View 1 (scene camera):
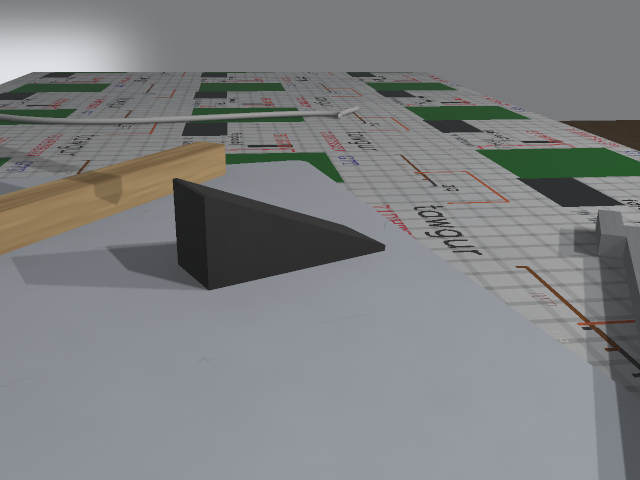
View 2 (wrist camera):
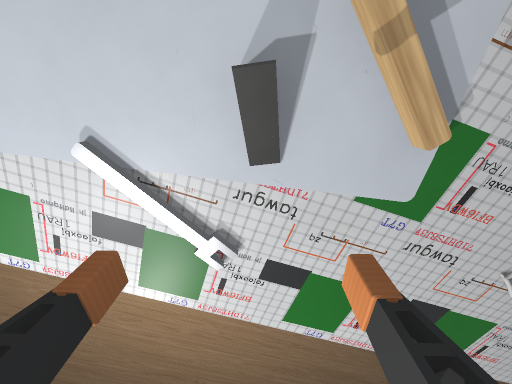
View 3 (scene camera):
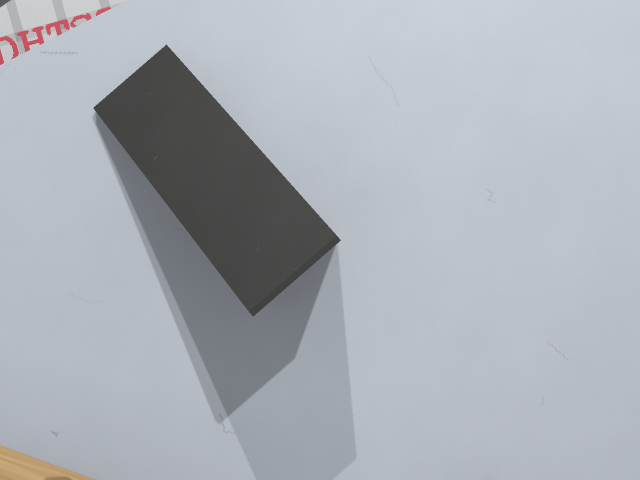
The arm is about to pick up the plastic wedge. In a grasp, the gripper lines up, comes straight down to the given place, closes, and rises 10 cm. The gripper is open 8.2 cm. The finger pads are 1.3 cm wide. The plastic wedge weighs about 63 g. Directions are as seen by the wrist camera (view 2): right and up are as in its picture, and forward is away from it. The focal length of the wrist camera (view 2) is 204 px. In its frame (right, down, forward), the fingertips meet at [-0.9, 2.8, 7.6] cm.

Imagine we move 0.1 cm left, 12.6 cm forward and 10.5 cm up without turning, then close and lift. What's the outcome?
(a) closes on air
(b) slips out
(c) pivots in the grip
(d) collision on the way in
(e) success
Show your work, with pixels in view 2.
Open fingertips: [204, 115] and [287, 114]
Their height above the table: 0.8 cm
Way in: clear.
The fingers overlap it by 2.0 cm from their tips.
Width at the pads: 3.4 cm
Once gripped, the pads press on it head-on.
Weight: about 63 g
Center of mass: [258, 107], 0.7 cm horizontally from the middle of where it's gripped
The pads can hold that.
Answer: e

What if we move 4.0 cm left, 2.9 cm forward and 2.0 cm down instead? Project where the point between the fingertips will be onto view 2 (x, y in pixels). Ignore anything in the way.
[161, 286]

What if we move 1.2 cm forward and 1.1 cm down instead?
[237, 283]
